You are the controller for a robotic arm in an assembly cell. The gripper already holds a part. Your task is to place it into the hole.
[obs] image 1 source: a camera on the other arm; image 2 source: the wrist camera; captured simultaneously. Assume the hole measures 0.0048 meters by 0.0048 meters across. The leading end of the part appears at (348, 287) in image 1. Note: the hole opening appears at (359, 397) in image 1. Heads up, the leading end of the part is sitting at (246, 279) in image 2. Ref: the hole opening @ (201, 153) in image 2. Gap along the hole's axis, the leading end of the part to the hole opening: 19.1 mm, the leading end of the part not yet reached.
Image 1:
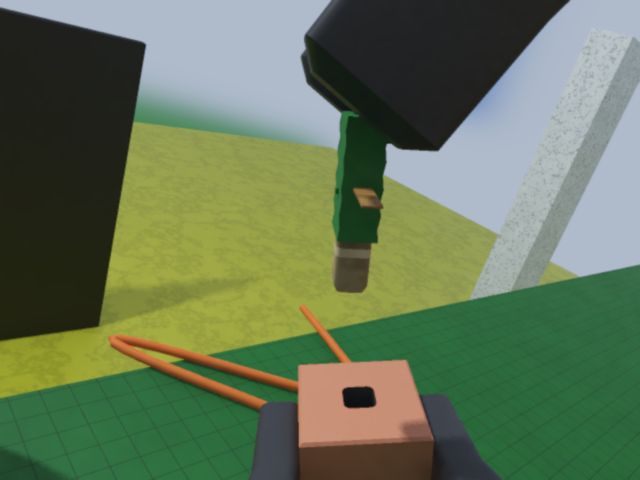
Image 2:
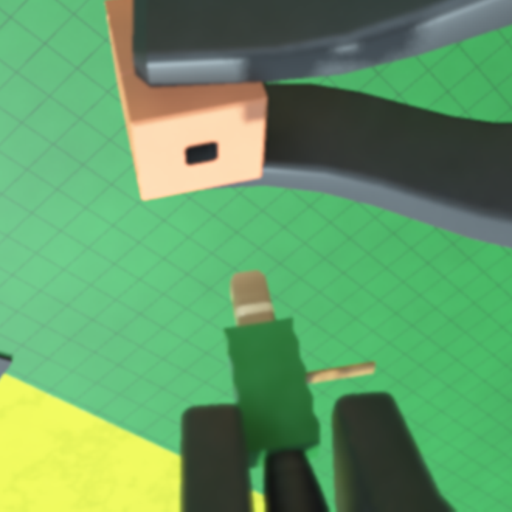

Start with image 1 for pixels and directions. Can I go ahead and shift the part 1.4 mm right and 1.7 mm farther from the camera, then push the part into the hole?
No. Tilt the part's tail end 5.0 deg left and 4.6 deg closer to the camera, pivoting on its leading end. Then make that move, and slide it straight in.
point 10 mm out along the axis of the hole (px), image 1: (359, 339)
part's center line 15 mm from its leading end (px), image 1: (358, 174)
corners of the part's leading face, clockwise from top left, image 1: (334, 281), (360, 282), (363, 293), (336, 292)
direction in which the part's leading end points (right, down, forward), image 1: [-0.07, 0.95, 0.31]
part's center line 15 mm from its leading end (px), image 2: (270, 391)
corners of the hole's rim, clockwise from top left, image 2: (183, 146), (218, 139), (219, 160), (185, 167)
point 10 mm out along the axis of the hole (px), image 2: (218, 214)
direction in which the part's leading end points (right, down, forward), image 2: [-0.16, -0.73, 0.67]
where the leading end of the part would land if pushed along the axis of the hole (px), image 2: (212, 158)
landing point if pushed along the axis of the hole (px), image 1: (349, 404)
